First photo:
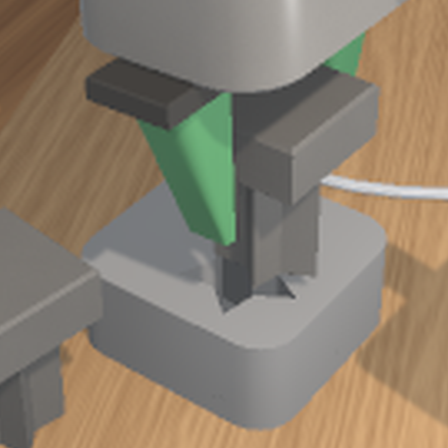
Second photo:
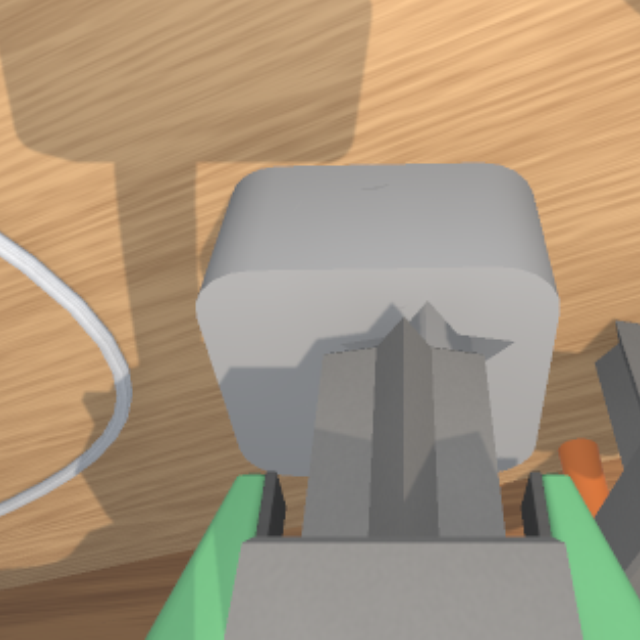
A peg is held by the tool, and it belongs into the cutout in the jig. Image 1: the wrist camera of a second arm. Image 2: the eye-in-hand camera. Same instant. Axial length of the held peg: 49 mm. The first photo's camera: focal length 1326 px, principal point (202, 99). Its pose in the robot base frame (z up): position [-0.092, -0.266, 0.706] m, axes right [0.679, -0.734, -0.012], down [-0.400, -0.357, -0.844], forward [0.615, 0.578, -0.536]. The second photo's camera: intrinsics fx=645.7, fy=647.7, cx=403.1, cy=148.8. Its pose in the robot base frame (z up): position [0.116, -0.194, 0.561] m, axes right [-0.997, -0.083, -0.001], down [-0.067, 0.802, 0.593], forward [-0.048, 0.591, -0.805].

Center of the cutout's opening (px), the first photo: (242, 273)
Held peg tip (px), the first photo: (270, 256)
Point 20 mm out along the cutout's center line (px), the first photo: (242, 210)
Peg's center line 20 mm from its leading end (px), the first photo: (271, 192)
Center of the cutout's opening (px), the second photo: (427, 360)
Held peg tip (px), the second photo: (403, 367)
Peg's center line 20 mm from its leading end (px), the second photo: (403, 488)
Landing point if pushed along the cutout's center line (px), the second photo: (403, 341)
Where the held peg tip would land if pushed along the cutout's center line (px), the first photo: (270, 272)
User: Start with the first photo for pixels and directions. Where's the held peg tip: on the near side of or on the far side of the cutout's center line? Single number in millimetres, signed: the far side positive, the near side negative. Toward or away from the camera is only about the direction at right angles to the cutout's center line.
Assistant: 0.4
